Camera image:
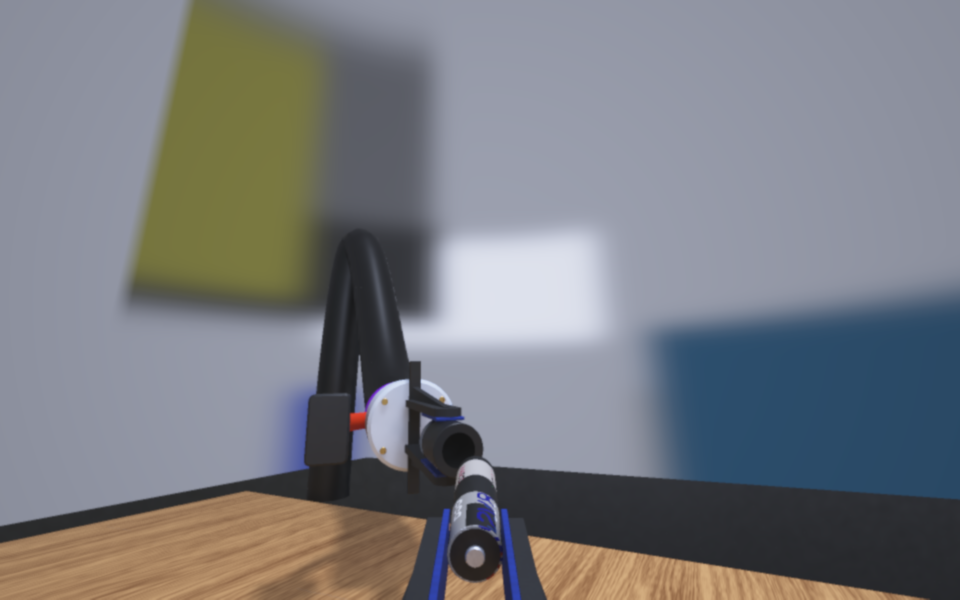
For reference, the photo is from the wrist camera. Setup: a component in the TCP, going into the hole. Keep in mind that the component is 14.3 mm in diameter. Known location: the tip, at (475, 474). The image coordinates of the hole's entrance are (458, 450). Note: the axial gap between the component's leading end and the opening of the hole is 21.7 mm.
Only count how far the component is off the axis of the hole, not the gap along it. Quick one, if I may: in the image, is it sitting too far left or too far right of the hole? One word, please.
right

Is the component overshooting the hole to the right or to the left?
right

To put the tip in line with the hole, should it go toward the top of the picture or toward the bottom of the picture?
up

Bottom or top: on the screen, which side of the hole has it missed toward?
bottom

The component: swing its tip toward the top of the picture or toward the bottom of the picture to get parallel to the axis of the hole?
down

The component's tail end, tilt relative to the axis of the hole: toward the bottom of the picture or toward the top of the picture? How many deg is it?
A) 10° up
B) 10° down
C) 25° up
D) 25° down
B

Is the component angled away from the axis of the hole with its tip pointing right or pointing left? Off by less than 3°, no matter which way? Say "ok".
right

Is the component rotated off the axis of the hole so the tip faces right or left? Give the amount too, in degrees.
right, 17°
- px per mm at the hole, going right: 2.2
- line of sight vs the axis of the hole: 17°
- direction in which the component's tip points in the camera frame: [-0.01, 0.05, 1.00]
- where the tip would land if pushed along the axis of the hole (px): (460, 464)
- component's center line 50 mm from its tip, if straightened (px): (533, 515)
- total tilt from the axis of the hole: 20°
